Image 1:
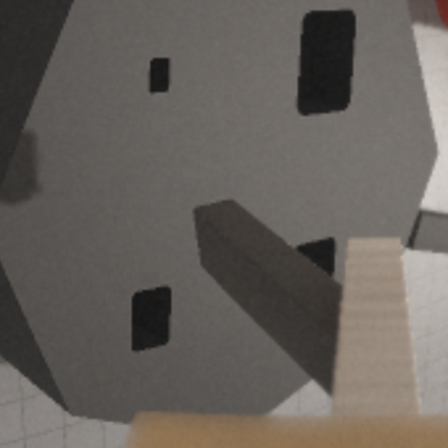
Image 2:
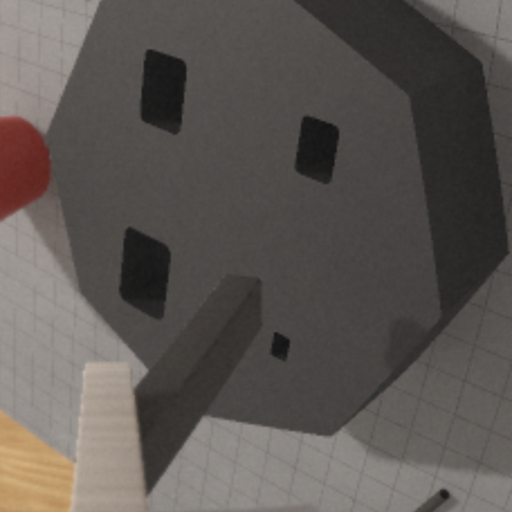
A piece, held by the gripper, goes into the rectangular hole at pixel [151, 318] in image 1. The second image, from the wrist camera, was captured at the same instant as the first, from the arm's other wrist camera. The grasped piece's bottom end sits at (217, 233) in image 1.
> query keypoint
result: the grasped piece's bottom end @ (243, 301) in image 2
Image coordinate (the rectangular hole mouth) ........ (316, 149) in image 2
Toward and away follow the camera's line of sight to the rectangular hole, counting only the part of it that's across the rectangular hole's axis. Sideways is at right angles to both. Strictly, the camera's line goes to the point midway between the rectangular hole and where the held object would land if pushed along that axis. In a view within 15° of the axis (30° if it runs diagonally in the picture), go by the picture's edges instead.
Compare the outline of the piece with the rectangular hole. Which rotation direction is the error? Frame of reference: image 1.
Counterclockwise

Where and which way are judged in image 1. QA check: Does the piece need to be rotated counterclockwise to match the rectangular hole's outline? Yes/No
No

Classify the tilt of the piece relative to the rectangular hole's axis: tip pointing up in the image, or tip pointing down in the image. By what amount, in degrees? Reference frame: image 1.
9° up

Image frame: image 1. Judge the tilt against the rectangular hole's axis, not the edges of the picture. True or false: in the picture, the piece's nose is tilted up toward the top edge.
True
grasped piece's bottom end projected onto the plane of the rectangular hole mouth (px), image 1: (143, 197)
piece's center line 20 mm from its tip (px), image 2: (198, 364)
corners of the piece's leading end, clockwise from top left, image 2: (224, 273), (261, 277), (262, 328), (226, 323)

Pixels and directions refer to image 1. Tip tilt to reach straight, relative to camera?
15° toward the camera.

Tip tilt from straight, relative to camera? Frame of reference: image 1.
15° away from the camera.
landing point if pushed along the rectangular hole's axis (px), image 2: (307, 262)
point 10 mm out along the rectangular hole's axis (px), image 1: (187, 340)
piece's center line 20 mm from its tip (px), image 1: (270, 281)

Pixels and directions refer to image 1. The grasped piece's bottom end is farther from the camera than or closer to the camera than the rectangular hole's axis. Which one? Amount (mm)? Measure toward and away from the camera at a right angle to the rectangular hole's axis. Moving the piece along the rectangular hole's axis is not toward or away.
13.5 mm closer

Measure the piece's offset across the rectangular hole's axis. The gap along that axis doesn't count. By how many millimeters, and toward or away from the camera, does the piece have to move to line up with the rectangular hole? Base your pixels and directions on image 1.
13.5 mm away from the camera.
